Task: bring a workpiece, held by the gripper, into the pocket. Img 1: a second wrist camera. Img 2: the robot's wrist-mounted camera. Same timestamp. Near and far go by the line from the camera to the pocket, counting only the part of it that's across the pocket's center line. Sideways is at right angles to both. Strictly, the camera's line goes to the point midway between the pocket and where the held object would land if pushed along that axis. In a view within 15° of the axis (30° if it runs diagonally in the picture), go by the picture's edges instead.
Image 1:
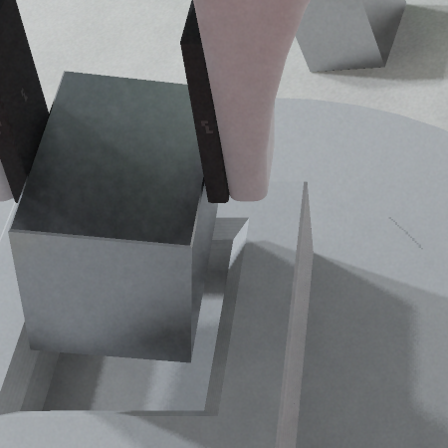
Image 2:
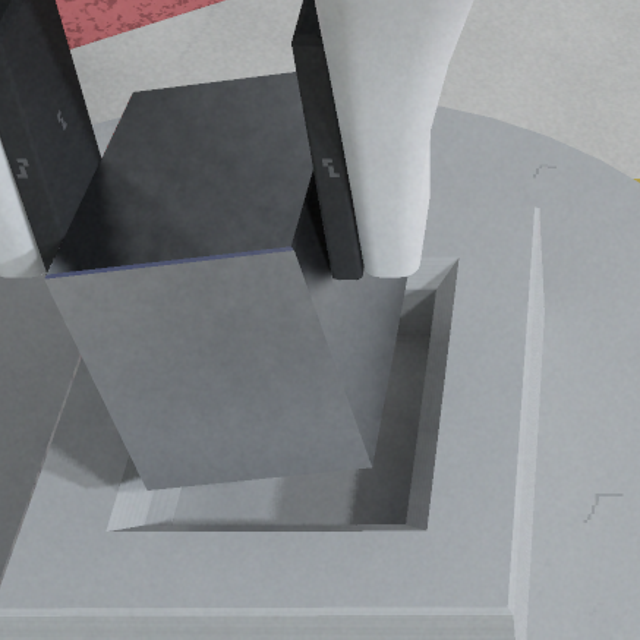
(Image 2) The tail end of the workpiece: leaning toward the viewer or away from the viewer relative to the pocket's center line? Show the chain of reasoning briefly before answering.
If it were straight, the workpiece would be seen about 42° from end-on
It's seen about 50° from end-on
Its tail end leans 50 - 42 = 8° away from the viewer, so its leading end points toward the viewer
Final answer: Away

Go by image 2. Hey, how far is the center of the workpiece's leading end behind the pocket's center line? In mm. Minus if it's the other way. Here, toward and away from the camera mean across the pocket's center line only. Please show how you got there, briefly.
Image 2: leading end at [287, 375], pocket at [298, 382]
Image 1: leading end at [130, 274], pocket at [132, 308]
Let g be the gap along the axis, d the offset away from image 2's camera, and s the offset to the right in image 2
s ≈ -0.7 mm
In image 2 it looks 0.8 mm out along the axis: 0.66 g + 0.75 d = 0.8
In image 1 it looks 3.8 mm out along the axis: 0.65 g - 0.76 d + 0.06 s = 3.8
Solving: g = 3.5 mm, d = -2.0 mm
Final answer: -2.0

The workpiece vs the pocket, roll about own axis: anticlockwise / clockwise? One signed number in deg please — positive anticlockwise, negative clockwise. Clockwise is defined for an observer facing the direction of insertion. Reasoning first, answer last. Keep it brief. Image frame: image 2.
Across its leading end, its midline runs from [183, 386] to [392, 363]
Matched to the pocket, that would run from [183, 386] to [392, 363]
So it's rolled about 0°
Final answer: 0

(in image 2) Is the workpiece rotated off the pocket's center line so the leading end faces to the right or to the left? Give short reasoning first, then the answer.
Leading end at [287, 375]
20 mm back along its center line: [211, 178]
If it were straight, that would be at [247, 191]
The difference has a component of 33.3 px to the left
At about 14.37 px/mm, that's 33.3 / 14.37 = 2.3 mm
Its tail end leans asin(2.3 / 20) = 7° that way, so its leading end points to the right
Final answer: Right

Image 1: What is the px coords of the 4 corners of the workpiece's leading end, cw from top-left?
[77, 193], [217, 207], [190, 363], [30, 350]

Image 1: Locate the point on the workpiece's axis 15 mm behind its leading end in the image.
[126, 192]

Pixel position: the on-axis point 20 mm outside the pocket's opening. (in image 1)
[99, 187]

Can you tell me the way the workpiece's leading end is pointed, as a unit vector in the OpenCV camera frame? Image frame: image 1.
[-0.16, 0.70, 0.69]

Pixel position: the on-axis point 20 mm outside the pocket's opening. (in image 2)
[260, 205]

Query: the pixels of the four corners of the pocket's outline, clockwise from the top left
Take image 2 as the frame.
[207, 273], [434, 273], [403, 508], [138, 509]

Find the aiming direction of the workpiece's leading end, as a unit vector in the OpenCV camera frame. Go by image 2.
[0.15, 0.81, 0.57]

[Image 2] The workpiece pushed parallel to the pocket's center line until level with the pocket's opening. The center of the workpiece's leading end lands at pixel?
[293, 403]

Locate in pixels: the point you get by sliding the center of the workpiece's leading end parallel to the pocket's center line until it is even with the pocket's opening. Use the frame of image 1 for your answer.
[135, 293]

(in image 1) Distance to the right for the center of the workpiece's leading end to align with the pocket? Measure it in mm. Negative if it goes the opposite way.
-0.8

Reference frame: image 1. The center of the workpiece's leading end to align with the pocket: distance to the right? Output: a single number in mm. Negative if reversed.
-0.8
